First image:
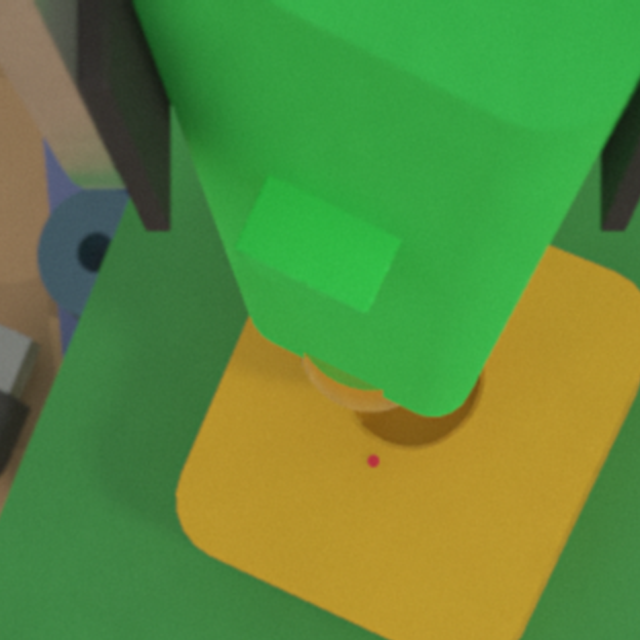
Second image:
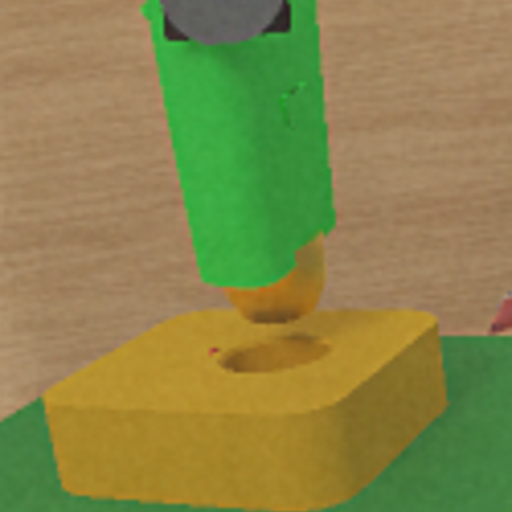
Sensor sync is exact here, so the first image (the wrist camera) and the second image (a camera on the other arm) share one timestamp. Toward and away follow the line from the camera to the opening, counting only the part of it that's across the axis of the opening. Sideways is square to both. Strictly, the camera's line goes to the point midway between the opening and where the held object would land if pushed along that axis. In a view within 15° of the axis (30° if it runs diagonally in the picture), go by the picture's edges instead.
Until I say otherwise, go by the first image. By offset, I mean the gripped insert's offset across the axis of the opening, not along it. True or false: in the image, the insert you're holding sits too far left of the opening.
True
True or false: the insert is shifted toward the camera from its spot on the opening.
False
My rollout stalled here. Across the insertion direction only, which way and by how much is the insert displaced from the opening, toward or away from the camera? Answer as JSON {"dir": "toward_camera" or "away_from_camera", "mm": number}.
{"dir": "away_from_camera", "mm": 3.6}
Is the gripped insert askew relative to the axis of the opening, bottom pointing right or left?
Left
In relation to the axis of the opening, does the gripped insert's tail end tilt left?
No
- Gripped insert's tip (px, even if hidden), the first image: [369, 351]
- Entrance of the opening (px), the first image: [412, 376]
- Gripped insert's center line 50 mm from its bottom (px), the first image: [378, 171]
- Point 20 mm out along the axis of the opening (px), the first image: [392, 328]
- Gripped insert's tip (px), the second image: [279, 305]
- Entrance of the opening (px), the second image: [275, 353]
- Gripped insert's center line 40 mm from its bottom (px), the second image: [248, 107]
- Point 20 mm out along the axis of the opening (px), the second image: [260, 250]
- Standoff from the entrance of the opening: 7.7 mm
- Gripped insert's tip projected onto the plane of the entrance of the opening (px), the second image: [285, 343]
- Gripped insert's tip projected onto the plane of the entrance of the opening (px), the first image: [377, 368]
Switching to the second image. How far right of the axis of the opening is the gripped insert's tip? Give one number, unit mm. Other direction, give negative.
2.0
